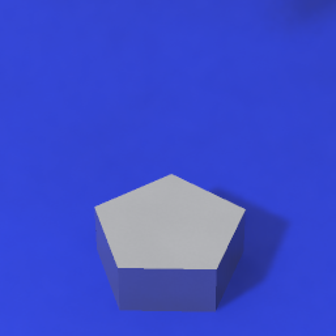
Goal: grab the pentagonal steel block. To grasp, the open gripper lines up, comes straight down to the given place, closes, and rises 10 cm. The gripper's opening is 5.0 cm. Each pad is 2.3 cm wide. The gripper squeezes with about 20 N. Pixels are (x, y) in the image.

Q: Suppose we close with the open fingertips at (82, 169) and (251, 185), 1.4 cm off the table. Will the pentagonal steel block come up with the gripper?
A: No
